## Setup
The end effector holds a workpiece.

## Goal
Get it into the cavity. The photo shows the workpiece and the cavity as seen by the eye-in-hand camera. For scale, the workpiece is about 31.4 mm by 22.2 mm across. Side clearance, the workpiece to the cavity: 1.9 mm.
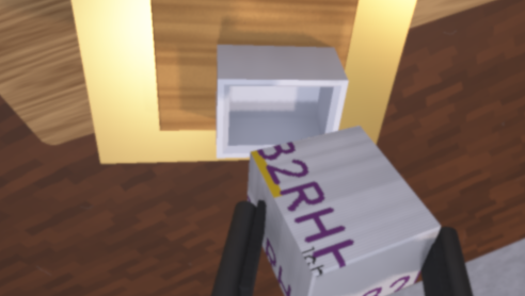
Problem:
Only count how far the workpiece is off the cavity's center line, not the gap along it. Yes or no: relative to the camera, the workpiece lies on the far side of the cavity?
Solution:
No
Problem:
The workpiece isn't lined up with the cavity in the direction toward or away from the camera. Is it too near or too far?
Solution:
Too near
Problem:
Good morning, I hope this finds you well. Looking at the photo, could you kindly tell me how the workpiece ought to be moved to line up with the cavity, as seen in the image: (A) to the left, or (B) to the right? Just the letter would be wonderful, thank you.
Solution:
A
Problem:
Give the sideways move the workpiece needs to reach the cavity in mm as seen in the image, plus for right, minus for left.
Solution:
-3.7 mm
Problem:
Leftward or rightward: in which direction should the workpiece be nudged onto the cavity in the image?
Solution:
Leftward
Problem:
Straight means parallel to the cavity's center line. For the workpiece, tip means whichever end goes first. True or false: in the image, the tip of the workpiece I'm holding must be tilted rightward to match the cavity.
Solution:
True
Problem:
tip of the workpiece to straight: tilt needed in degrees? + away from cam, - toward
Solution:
+6°
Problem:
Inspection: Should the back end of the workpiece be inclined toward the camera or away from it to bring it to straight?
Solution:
The back end should be inclined 6° toward the camera.
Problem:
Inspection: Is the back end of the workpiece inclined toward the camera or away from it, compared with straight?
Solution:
The back end is inclined 6° away from the camera.
